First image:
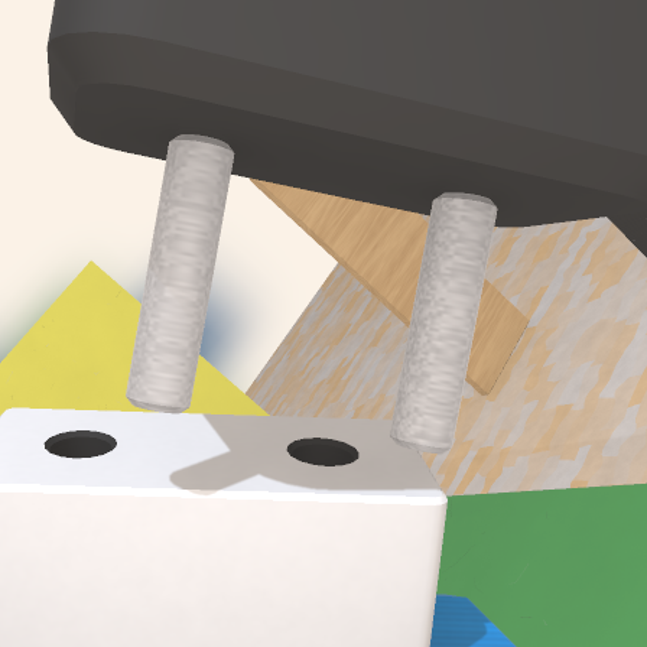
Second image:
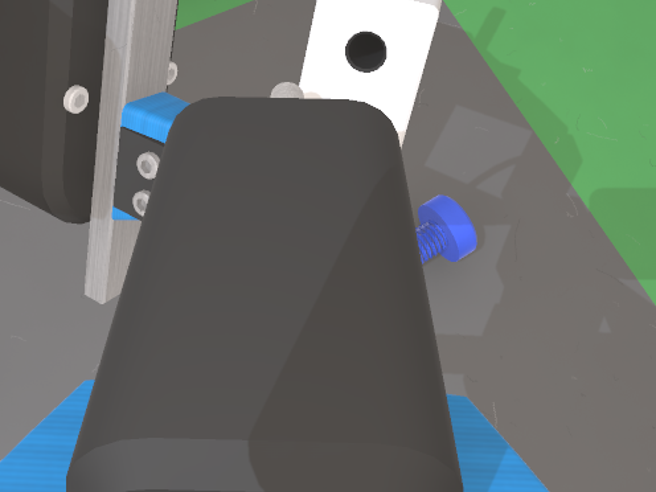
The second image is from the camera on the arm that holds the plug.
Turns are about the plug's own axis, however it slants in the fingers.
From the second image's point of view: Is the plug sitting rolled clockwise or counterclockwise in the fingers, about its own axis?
counterclockwise
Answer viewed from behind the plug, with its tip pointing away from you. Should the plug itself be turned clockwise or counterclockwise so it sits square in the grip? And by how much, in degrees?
2 degrees clockwise
